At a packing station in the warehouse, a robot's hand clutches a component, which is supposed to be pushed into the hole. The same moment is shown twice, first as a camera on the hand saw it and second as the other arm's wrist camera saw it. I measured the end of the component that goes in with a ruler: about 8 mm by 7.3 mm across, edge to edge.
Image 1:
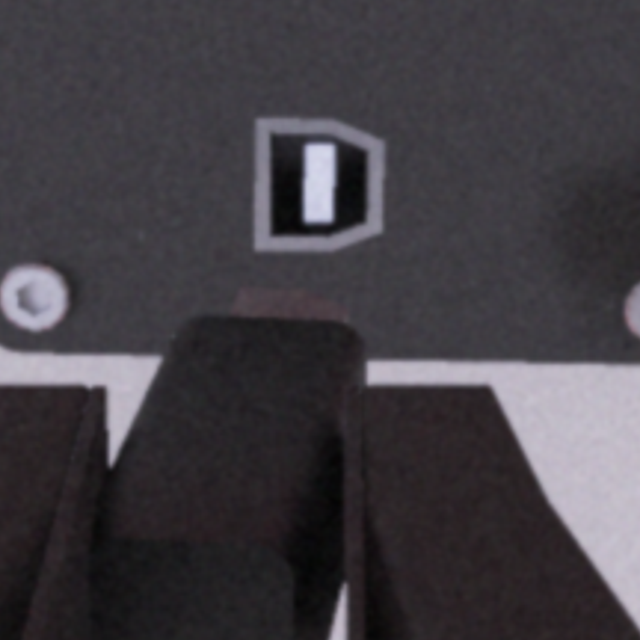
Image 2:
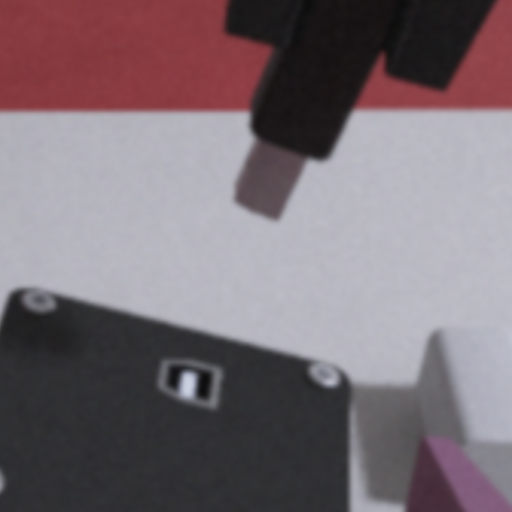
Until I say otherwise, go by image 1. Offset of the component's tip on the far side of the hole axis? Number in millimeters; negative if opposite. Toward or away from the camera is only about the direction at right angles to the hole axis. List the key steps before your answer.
Image 1: leading end at (295, 342), hole at (319, 185)
Image 2: leading end at (255, 201), hole at (189, 381)
Let g be the gap along the axis, d the offset away from image 1's camera, and s the offset to the right in image 1
s ≈ -1.3 mm
In image 1 it looks 10.7 mm out along the axis: 0.28 g + 0.96 d + 0.01 s = 10.7
In image 2 it looks 28.6 mm out along the axis: 0.8 g + 0.6 d - 0.04 s = 28.6
Solving: g = 35.0 mm, d = 1.0 mm
Answer: 1.0
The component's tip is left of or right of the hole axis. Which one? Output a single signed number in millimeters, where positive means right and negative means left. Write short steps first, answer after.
Leading end at (295, 342), hole at (319, 185)
Gap along the axis ≈ 35.1 mm
Pushed straight in, it lands at (303, 197)
Its miss has a component of 15.4 px left
Scale that way ≈ 12.27 px/mm
Offset = 15.4 / 12.27 = 1.3 mm
Answer: -1.3
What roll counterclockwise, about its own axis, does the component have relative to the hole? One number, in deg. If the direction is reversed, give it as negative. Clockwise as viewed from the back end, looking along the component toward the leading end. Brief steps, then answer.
Across its leading end, its midline runs from (242, 340) to (348, 344)
Matched to the hole, that would run from (242, 339) to (348, 345)
So it's rolled about 1° counterclockwise
Answer: 1
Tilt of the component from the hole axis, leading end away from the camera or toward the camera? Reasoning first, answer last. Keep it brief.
Leading end at (295, 342)
30 mm back along its center line: (227, 537)
If it were straight, that would be at (285, 519)
The difference has a component of 21.4 px away from the camera
At about 15.98 px/mm, that's 21.4 / 15.98 = 1.3 mm
Its back end leans asin(1.3 / 30) = 2° that way, so its leading end points toward the camera
Answer: toward
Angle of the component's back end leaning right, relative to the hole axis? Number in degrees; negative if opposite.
-6
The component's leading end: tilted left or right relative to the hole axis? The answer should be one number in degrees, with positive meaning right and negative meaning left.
6
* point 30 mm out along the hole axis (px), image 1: (315, 304)
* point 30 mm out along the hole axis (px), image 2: (237, 231)
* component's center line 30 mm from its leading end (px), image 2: (343, 12)
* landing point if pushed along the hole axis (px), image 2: (197, 379)
